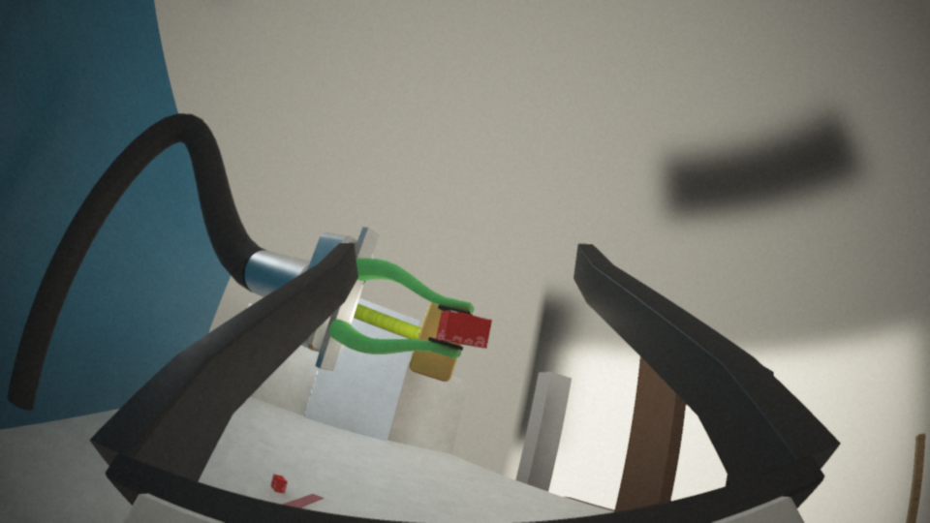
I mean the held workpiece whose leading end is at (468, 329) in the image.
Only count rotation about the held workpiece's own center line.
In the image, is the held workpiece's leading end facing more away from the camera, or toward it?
toward
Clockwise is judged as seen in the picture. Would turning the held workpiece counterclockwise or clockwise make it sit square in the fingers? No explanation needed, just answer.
clockwise
